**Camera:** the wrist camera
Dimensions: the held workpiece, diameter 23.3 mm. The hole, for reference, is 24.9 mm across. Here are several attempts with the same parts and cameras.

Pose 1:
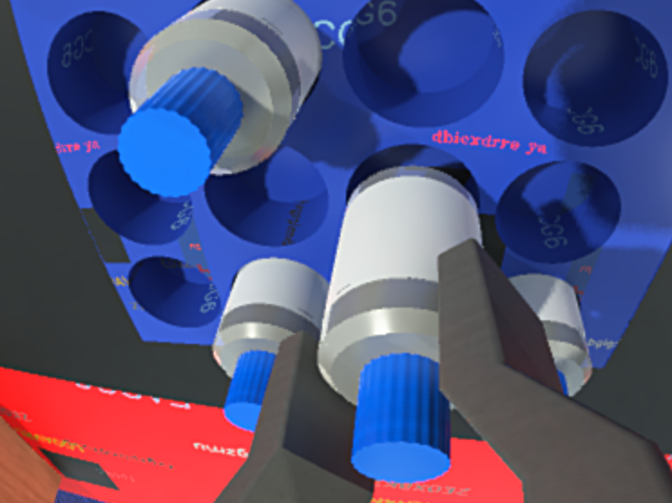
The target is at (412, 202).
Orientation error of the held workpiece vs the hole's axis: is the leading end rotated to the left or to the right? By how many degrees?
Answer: 0°
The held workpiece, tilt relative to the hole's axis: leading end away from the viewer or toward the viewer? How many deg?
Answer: 0°
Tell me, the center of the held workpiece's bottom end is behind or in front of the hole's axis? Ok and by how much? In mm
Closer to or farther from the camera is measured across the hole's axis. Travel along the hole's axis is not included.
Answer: 0 mm

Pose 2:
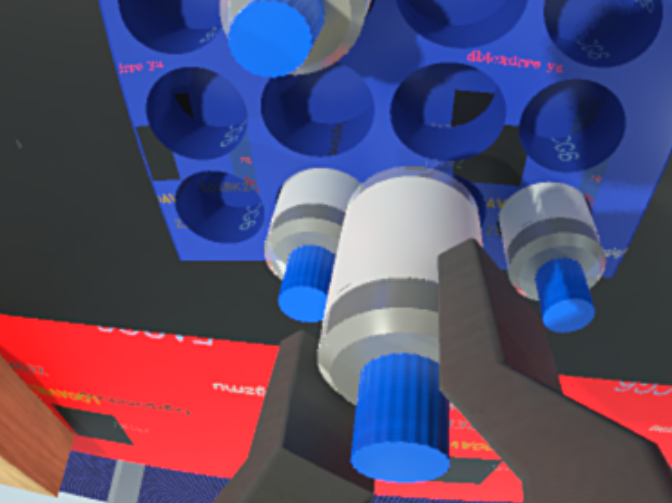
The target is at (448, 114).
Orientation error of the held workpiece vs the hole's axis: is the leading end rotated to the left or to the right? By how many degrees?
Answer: 1° right
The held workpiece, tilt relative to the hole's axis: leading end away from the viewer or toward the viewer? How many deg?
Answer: 3° away
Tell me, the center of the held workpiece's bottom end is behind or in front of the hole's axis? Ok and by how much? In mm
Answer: 5 mm behind

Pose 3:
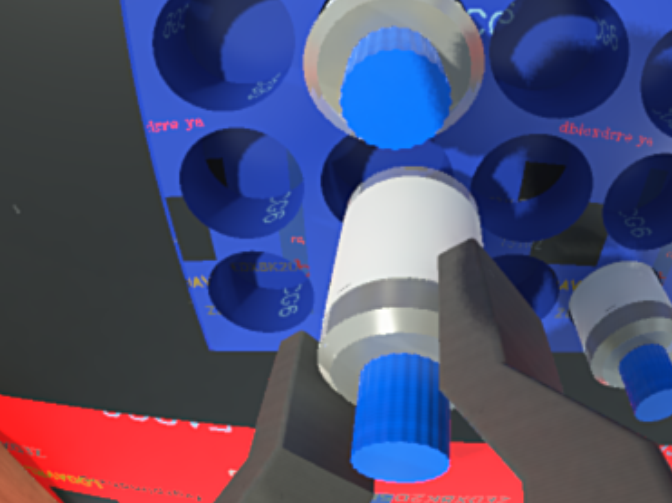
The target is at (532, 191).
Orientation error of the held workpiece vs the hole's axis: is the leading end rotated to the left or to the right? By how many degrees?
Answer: 5° right
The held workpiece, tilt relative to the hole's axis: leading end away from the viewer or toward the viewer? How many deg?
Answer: 2° toward

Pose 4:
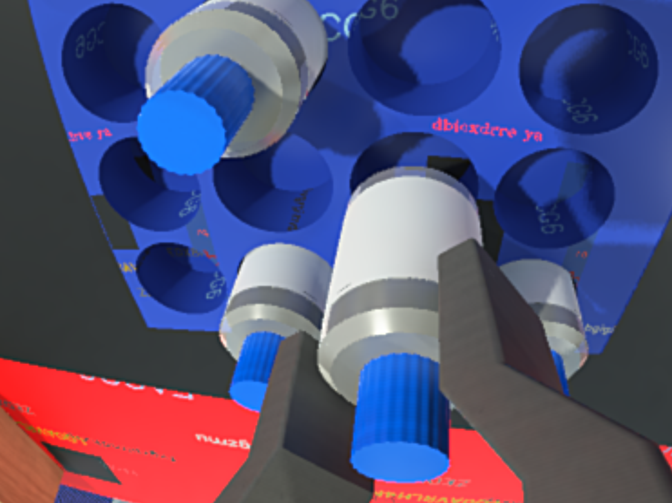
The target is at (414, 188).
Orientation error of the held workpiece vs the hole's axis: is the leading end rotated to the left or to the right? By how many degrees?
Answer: 0°
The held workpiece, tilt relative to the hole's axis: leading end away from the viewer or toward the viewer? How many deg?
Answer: 0°
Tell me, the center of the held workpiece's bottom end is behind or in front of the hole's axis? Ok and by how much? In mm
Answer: 0 mm

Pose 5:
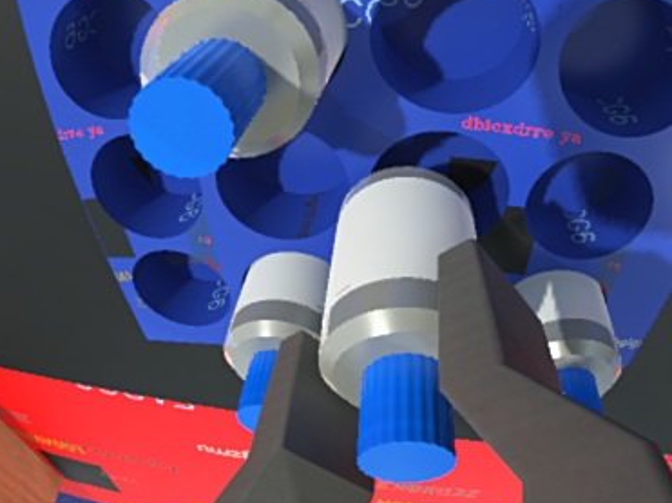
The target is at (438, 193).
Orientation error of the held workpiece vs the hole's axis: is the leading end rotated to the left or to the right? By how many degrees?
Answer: 2° left
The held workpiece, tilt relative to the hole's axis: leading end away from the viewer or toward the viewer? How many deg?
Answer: 0°
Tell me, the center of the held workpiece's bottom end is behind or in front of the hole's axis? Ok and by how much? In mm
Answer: 4 mm behind
